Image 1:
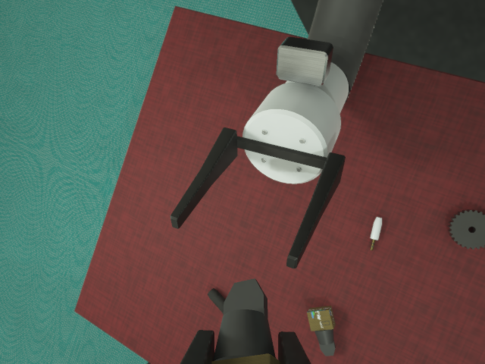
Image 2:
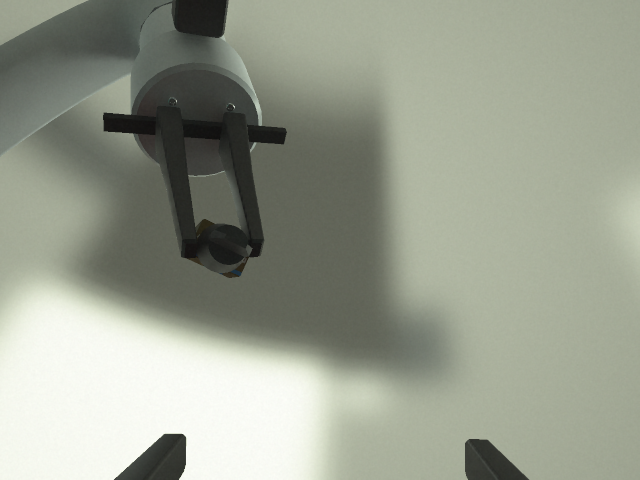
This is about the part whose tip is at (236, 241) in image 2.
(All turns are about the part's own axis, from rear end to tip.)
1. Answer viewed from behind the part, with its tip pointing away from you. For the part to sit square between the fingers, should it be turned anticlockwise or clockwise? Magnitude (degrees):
Clockwise, 26°

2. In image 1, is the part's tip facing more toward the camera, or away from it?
Away

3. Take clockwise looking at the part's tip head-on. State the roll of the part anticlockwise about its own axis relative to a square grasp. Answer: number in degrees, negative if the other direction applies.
-26

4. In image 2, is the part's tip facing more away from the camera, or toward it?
Toward
